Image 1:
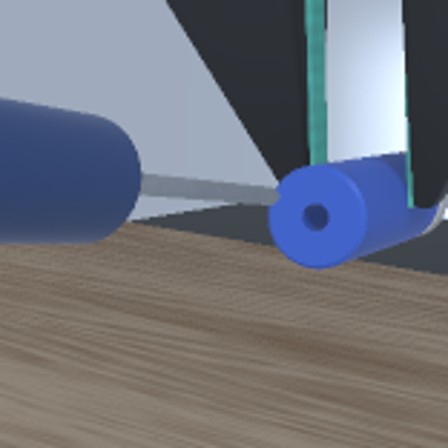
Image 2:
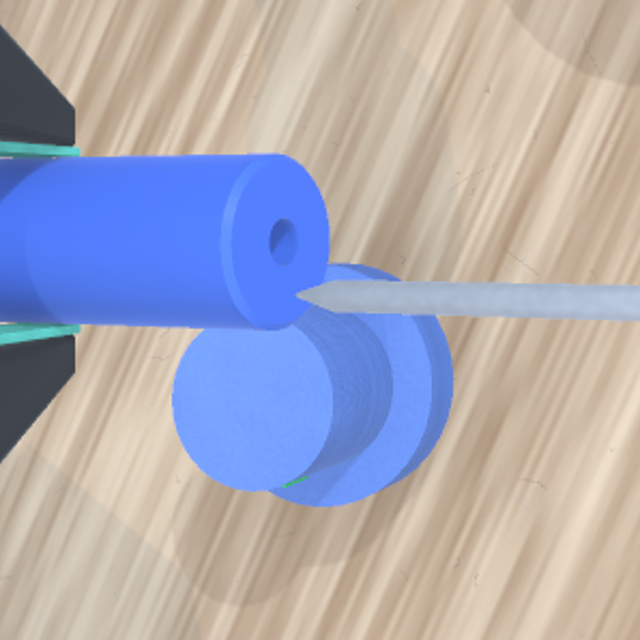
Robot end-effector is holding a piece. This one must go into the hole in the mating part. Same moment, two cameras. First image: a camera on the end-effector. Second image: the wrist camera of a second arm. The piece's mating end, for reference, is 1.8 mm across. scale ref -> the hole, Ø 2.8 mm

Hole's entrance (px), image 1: (315, 217)
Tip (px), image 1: (279, 196)
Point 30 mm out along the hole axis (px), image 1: (190, 248)
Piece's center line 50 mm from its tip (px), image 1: (19, 173)
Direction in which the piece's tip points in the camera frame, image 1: [0.22, 0.12, 0.97]
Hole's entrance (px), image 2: (283, 242)
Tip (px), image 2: (297, 295)
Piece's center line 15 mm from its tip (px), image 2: (529, 300)
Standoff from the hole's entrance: 2 mm
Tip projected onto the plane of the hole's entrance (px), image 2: (261, 294)
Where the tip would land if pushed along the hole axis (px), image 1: (287, 195)
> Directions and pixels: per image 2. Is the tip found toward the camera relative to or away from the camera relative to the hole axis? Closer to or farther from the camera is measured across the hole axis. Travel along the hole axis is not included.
Toward
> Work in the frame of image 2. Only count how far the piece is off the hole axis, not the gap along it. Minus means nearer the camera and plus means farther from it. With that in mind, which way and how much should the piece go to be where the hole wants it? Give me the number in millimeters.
+2 mm
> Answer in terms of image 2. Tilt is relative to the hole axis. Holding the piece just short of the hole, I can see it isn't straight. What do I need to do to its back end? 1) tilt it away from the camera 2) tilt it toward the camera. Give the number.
1
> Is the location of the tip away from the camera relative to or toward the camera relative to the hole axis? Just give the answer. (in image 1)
Away
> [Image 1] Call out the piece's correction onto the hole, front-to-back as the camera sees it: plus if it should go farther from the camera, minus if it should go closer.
-2 mm
